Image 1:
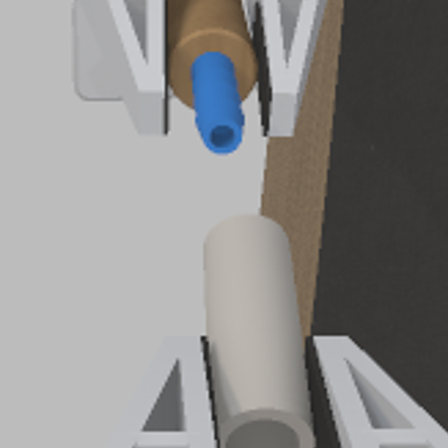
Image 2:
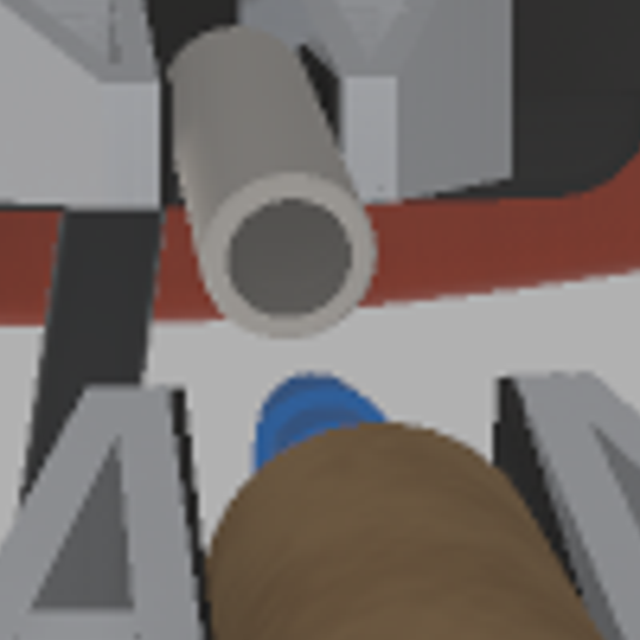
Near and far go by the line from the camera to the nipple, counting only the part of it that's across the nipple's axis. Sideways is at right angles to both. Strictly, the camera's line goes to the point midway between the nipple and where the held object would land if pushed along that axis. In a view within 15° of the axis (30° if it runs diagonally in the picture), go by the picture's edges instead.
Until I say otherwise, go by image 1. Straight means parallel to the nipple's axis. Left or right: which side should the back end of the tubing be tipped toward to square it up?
Right

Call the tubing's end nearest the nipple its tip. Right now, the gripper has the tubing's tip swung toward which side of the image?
Right

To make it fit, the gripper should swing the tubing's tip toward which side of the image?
Left

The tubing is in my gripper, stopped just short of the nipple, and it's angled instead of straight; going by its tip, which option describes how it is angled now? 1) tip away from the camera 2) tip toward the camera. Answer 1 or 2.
2

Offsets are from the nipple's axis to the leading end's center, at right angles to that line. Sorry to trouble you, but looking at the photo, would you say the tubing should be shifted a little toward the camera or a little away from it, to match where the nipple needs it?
toward

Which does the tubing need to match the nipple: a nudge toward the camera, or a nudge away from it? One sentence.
It needs a nudge toward the camera.

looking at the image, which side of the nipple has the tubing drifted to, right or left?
right

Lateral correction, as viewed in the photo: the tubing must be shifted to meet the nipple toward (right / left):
Left

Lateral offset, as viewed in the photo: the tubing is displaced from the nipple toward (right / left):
Right
